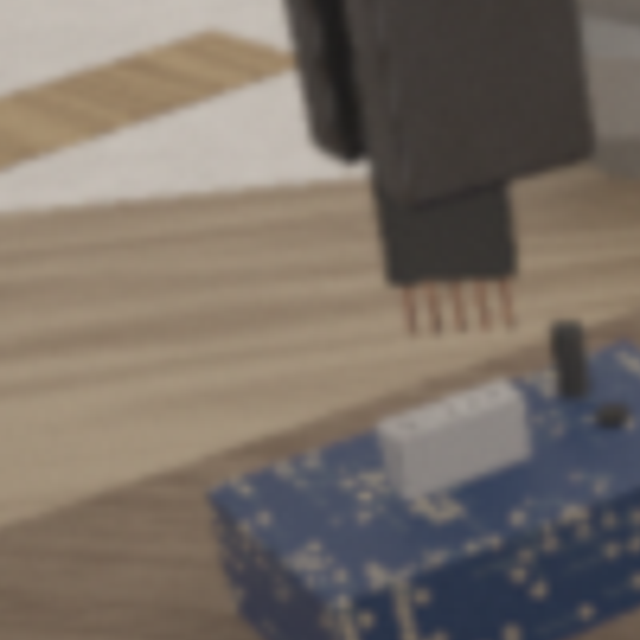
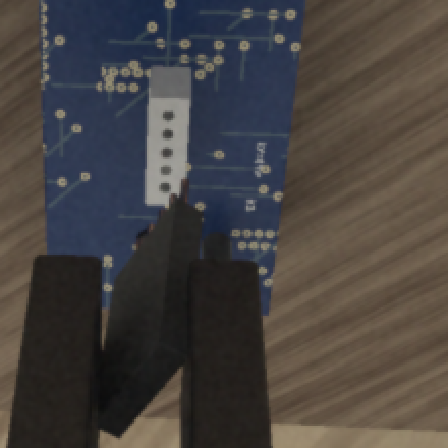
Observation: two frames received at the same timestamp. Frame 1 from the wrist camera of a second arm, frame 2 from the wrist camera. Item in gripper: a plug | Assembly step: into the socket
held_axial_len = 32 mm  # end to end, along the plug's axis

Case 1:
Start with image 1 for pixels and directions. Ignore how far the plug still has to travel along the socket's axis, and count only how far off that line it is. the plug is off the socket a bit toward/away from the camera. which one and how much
away, 1 mm

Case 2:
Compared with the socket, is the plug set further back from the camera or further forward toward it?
Further back

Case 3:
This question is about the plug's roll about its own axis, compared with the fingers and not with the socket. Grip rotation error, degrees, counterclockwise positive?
-29°

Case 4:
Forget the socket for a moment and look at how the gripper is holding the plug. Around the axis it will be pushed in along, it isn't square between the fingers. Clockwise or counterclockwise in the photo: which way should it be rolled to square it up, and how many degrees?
counterclockwise, 29 degrees

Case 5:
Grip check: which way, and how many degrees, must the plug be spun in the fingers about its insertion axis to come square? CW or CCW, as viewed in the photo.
CCW 29°

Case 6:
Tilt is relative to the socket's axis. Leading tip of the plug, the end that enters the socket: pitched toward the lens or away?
Away

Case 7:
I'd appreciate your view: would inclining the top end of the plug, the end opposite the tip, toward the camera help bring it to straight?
No

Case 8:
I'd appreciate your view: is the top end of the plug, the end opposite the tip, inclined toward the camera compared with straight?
Yes

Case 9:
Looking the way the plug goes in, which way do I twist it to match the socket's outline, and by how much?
Counterclockwise, 29°

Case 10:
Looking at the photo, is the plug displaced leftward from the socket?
No
